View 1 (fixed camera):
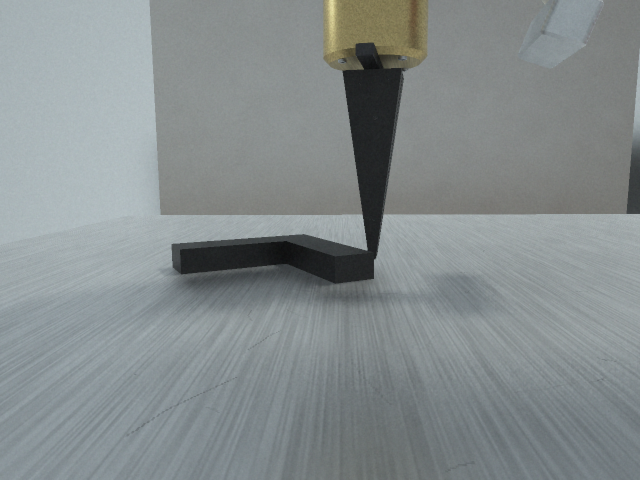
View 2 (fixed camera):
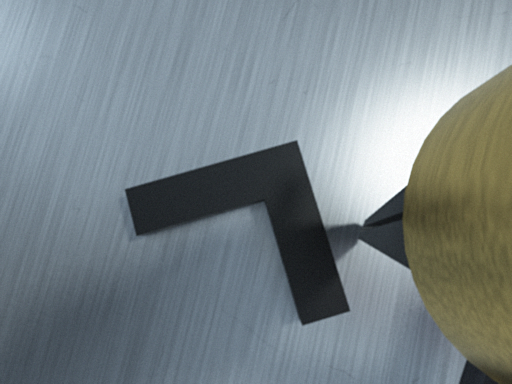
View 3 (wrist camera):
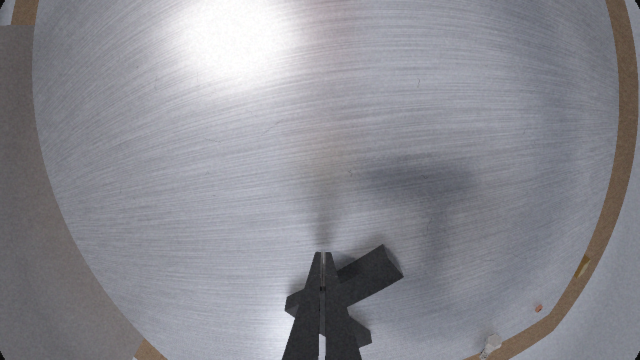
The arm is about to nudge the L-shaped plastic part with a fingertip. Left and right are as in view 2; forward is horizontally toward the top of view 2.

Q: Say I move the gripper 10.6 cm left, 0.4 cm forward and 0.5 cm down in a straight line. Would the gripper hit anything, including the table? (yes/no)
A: yes
